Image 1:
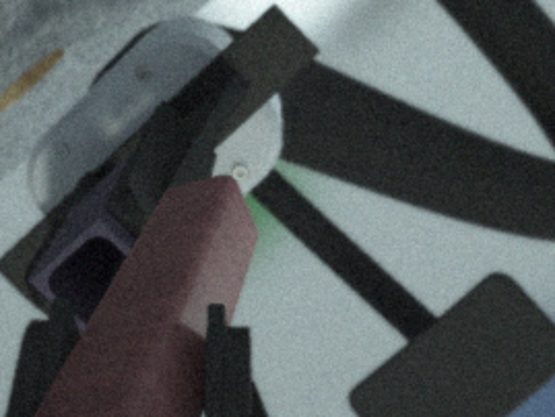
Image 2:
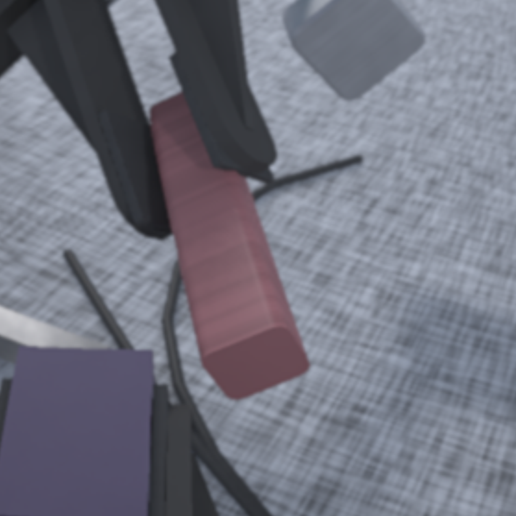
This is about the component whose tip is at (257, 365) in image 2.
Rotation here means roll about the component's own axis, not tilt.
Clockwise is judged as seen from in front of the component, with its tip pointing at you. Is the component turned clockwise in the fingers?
yes
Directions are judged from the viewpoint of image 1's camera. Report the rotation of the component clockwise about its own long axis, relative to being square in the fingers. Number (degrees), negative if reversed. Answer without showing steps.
-21
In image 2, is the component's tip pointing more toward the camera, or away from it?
toward
